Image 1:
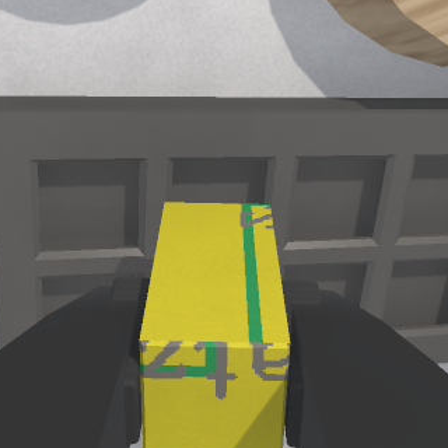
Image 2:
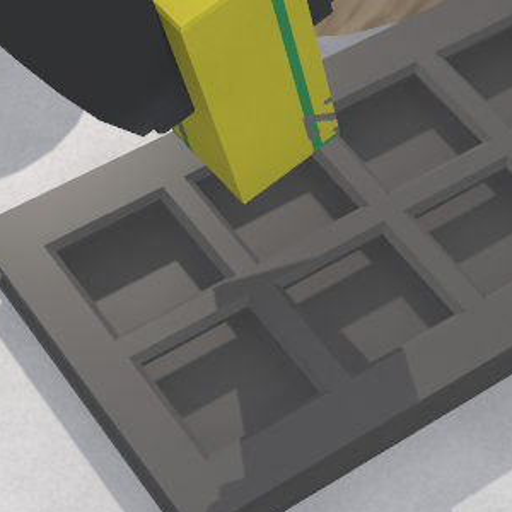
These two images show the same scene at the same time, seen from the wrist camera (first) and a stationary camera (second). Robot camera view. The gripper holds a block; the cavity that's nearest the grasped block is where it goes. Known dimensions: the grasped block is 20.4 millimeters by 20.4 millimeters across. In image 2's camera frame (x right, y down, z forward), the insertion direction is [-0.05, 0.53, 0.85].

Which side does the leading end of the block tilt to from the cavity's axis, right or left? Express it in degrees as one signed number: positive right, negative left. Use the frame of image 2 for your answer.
+10
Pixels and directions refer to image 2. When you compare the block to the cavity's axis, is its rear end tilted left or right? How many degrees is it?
10 deg left
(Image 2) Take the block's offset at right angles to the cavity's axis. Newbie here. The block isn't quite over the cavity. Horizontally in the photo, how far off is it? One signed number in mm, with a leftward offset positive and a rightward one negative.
+3.2 mm
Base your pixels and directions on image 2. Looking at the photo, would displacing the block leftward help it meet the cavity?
No
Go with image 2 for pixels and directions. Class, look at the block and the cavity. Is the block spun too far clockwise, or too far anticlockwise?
anticlockwise
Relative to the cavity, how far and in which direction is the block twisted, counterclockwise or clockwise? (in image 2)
It's twisted 3° counterclockwise.
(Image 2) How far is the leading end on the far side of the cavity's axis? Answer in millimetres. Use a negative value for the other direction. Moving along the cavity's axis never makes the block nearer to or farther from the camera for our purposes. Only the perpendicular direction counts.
-2.1
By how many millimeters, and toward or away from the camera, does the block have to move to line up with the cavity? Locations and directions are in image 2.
2.1 mm away from the camera.
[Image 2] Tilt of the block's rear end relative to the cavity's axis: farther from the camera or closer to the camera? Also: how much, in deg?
5 deg closer
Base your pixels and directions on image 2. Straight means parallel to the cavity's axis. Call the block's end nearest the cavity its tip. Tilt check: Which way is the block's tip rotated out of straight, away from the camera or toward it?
The tip is rotated 5° away from the camera.
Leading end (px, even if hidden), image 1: (216, 248)
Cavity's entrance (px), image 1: (218, 206)
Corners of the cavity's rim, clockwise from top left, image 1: (173, 163), (269, 162), (260, 245), (169, 249)
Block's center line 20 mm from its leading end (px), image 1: (215, 306)
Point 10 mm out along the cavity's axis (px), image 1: (228, 229)
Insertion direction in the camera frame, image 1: [-0.19, -0.40, 0.90]
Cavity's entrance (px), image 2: (276, 191)
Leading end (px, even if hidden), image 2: (256, 134)
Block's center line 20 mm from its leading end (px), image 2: (231, 57)
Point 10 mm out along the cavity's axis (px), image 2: (275, 153)
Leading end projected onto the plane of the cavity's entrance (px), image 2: (258, 200)
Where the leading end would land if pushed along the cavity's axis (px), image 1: (202, 207)
